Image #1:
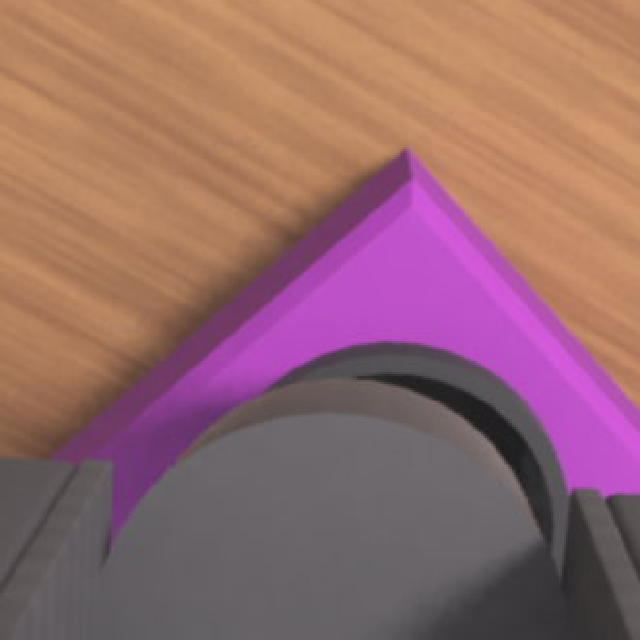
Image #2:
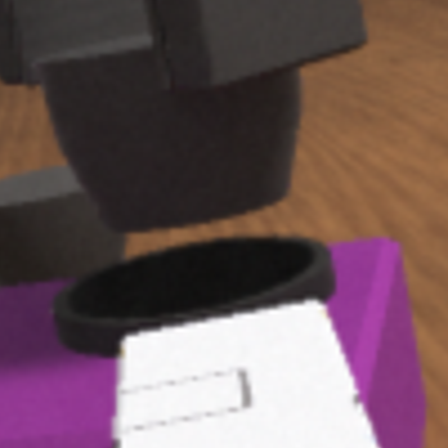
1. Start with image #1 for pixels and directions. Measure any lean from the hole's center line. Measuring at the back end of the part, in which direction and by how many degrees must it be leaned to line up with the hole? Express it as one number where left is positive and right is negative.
-2.5°
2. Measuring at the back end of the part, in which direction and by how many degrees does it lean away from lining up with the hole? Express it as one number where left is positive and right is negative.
+2.5°
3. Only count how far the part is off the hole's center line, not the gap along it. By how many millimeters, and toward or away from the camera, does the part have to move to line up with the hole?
5.2 mm away from the camera.
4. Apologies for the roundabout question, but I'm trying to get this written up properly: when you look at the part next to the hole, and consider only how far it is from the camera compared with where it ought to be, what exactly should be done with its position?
Move it farther from the camera
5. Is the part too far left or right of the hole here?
left
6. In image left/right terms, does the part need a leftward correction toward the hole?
No
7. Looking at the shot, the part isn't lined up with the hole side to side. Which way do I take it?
Right
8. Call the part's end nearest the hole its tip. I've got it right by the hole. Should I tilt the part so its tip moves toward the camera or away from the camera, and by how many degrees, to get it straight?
Tip toward the camera, 1.9°
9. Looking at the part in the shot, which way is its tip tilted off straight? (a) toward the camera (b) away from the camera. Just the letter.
b
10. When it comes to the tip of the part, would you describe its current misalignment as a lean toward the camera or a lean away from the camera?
Away
